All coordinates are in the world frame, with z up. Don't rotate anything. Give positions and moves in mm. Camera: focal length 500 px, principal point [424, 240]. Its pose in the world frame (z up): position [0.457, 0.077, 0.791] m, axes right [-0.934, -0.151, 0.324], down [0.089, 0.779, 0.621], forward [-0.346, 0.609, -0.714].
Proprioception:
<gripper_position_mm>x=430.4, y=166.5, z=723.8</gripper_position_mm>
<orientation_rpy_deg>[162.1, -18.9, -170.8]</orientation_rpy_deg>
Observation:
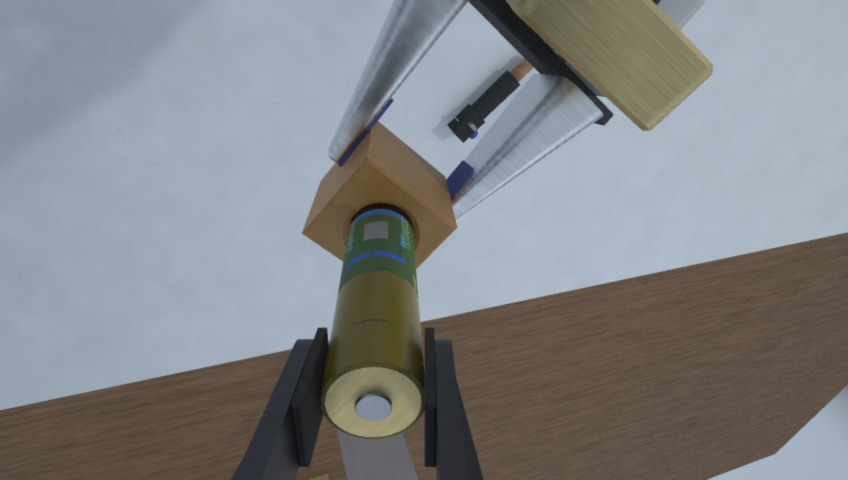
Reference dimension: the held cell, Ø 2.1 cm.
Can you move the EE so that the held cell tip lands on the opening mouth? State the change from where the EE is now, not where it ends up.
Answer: x=-1.8, y=3.1, z=-5.0
